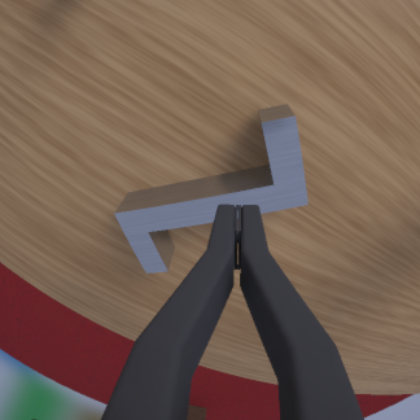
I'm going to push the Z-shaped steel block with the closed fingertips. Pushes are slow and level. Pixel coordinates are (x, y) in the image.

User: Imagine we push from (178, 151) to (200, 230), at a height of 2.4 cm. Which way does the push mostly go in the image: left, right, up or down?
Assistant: down

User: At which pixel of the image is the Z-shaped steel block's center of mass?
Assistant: (208, 199)

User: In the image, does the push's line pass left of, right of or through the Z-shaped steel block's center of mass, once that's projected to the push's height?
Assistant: Left of it

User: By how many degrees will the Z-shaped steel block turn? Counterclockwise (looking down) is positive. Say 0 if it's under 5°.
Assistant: 16
